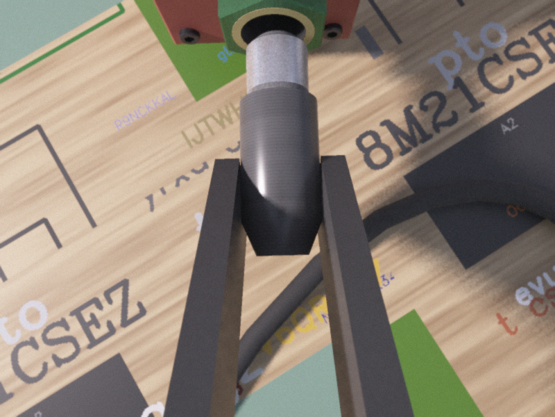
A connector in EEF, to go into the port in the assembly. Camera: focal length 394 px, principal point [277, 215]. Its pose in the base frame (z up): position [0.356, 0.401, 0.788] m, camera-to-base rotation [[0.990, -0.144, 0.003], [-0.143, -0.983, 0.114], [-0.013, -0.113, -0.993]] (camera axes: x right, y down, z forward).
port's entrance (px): [273, 34]
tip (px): [276, 43]
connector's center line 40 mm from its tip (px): [281, 224]
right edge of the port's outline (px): [305, 32]
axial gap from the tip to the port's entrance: 1.2 mm
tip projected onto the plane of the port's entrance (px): [276, 37]
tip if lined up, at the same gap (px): [273, 39]
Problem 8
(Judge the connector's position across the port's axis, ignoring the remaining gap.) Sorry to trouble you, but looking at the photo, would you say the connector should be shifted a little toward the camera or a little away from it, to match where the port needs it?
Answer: toward
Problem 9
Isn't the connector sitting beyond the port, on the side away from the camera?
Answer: Yes
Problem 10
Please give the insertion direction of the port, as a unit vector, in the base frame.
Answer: [0.12, 0.99, 0.00]
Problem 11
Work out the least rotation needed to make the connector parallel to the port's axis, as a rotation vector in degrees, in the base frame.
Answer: [0, 0, 0]
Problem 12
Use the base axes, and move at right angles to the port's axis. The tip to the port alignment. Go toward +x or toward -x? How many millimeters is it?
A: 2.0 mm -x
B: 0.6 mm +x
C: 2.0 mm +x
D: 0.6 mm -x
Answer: D
